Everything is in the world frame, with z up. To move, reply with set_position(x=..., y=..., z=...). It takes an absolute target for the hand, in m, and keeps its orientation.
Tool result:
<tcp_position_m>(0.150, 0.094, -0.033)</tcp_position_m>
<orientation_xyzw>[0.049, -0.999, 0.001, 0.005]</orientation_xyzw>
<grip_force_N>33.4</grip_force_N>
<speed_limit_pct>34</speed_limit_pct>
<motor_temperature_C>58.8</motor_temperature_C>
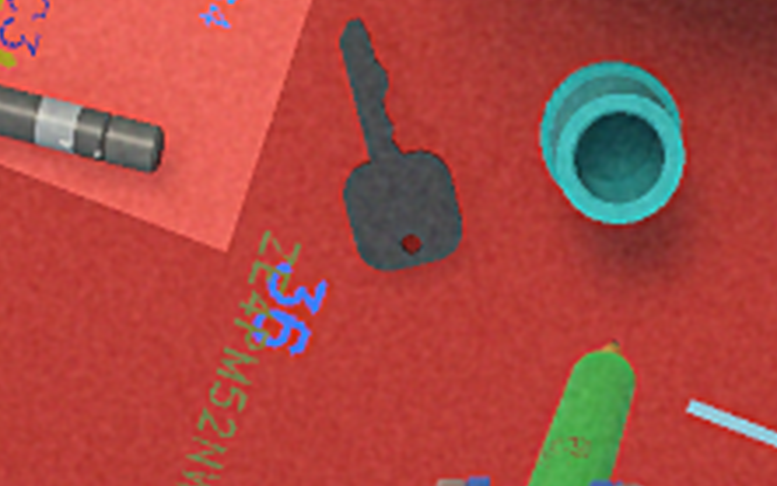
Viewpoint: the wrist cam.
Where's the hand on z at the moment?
-0.033
